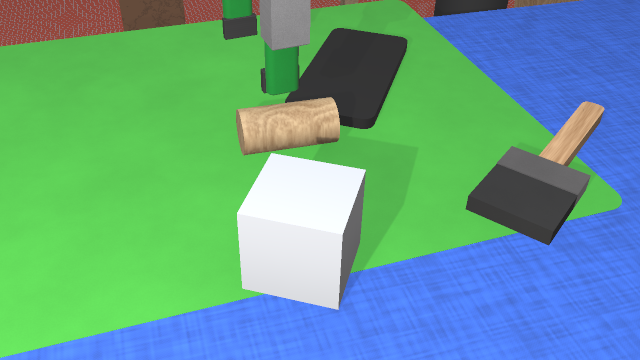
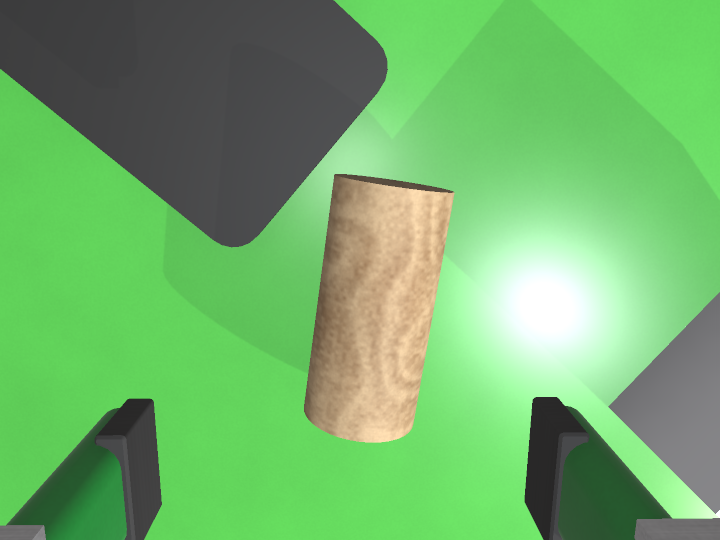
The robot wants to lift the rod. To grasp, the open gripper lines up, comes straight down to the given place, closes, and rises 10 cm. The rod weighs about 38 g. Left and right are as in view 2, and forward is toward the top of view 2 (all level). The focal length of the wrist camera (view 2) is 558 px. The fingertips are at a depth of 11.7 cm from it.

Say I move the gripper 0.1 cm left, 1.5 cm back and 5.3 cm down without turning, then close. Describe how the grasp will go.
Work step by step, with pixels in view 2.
Open fingertips: [215, 404] and [465, 403]
Their height above the table: 1.6 cm
Way in: clear.
The fingers overlap it by 1.8 cm from their tips.
Width at the pads: 3.6 cm
Once gripped, the pads press on it about 5° from head-on.
Weight: about 38 g
Center of mass: [375, 303], 3.1 cm horizontally from the middle of where it's gripped
The pads can hold that.
Answer: It's held firmly, and lifts cleanly.

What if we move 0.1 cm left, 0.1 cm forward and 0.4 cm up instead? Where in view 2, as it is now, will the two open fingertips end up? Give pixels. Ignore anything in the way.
[148, 457] and [530, 454]
